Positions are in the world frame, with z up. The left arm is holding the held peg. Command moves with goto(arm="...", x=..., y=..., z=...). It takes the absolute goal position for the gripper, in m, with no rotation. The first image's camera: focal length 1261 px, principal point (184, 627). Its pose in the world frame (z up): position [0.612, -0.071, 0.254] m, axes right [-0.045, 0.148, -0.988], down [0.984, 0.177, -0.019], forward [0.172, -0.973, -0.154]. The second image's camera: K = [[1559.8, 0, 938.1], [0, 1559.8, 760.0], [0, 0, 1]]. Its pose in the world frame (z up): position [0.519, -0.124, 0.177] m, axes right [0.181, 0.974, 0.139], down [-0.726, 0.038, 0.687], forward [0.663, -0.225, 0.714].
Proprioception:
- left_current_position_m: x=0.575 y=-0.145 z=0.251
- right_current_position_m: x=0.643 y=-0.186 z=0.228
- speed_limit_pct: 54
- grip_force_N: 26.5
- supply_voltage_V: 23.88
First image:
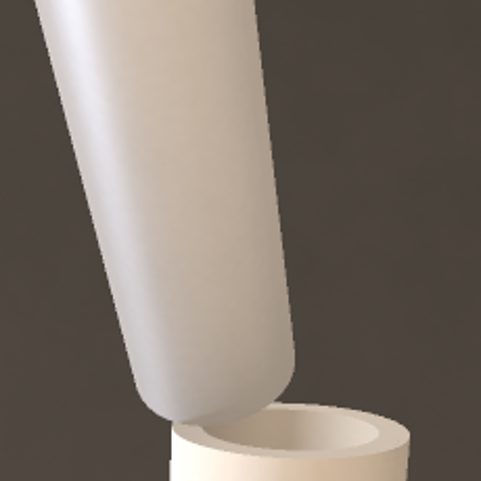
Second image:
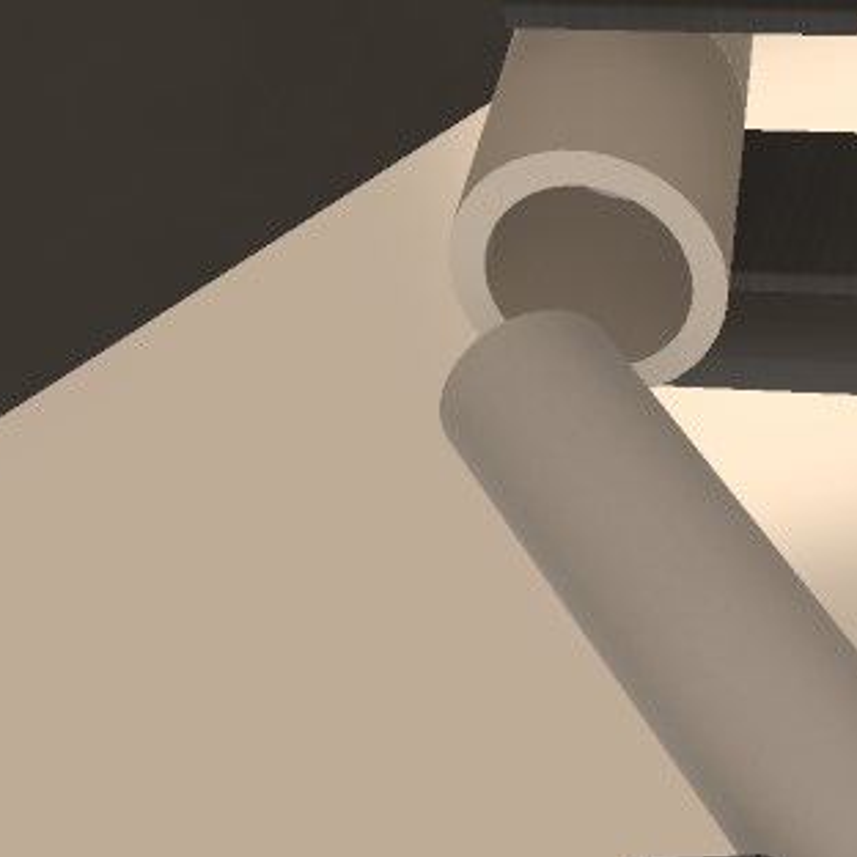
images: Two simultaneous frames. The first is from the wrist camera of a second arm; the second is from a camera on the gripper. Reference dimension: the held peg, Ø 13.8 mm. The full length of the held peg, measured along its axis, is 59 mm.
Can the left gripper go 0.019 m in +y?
goto(arm="left", x=0.575, y=-0.126, z=0.251)
